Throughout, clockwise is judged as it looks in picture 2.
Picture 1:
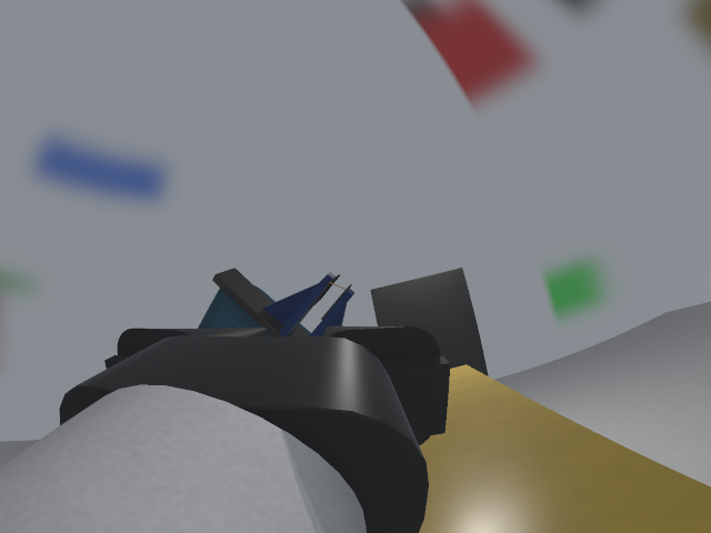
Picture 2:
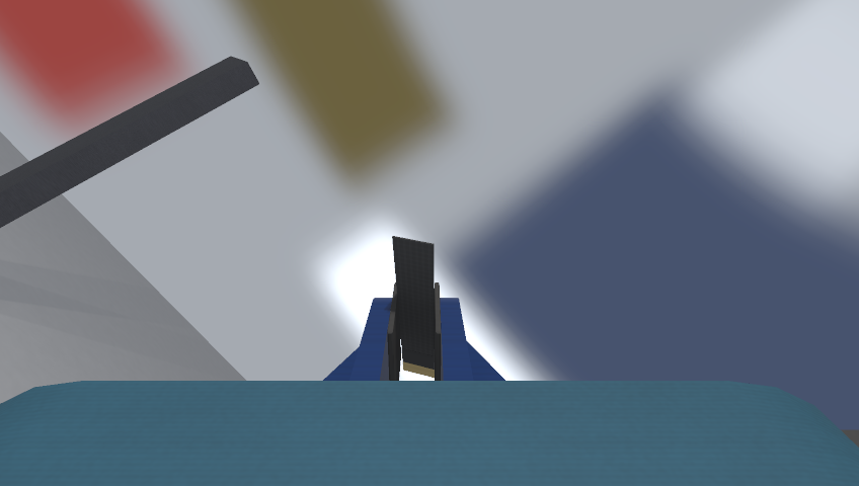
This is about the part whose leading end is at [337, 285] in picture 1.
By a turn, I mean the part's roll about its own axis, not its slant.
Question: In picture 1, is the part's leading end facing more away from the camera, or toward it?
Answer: toward
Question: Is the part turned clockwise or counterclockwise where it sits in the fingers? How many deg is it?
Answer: 16.6° clockwise
